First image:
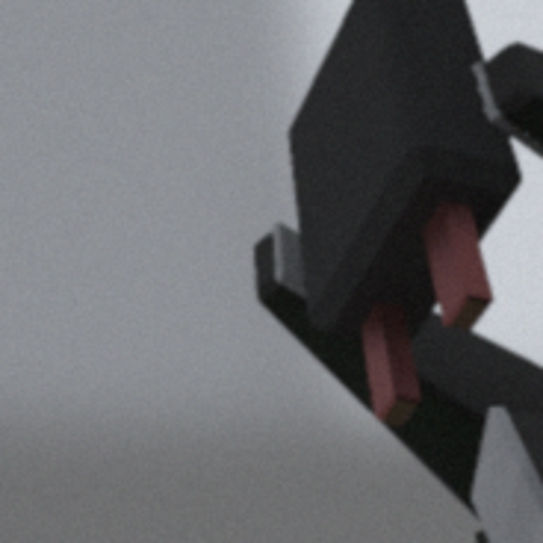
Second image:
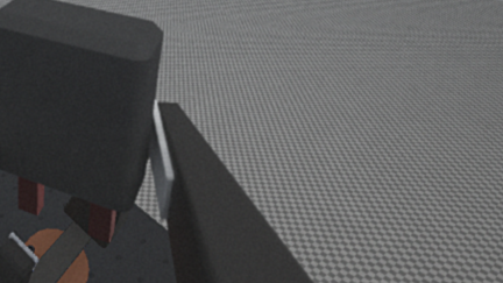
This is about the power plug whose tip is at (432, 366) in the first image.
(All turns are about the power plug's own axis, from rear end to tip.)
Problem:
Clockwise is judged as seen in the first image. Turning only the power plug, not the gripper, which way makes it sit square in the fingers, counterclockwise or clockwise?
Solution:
clockwise

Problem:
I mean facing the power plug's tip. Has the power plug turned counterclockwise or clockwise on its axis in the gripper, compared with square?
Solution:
counterclockwise

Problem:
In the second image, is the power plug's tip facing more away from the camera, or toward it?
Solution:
away
